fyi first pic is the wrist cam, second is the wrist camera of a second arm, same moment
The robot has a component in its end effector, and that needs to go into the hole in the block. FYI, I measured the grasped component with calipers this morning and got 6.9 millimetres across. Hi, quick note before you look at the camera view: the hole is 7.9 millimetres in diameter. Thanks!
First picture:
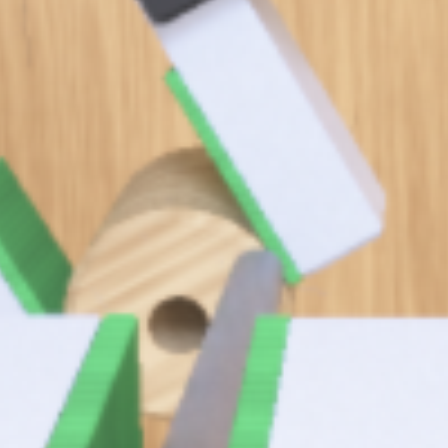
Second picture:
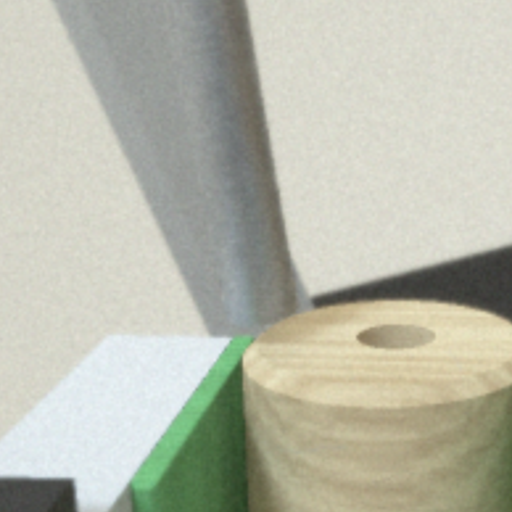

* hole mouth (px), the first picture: [178, 325]
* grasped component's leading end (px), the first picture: [257, 274]
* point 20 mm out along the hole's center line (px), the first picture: [161, 375]
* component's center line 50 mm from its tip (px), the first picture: [242, 333]
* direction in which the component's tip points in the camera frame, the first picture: [-0.14, -0.07, 0.99]
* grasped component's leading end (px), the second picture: [263, 311]
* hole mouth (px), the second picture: [396, 336]
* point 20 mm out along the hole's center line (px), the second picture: [395, 138]
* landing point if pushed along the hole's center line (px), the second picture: [264, 337]
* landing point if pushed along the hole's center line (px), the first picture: [259, 268]
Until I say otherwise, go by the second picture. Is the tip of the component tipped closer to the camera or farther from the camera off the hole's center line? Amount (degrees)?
farther, 5 degrees
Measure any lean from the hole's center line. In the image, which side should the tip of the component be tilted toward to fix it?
Left
